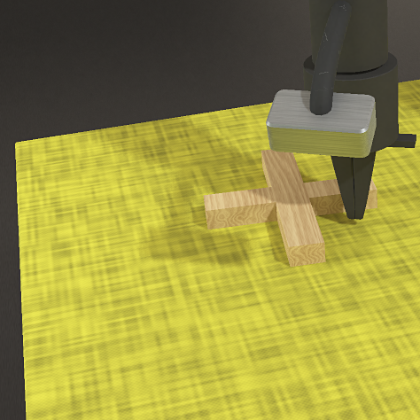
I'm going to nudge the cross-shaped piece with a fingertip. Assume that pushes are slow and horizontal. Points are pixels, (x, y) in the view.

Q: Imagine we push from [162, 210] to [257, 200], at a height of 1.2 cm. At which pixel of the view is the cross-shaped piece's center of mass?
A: [290, 201]

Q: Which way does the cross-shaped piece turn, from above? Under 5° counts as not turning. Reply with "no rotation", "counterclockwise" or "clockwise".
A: no rotation
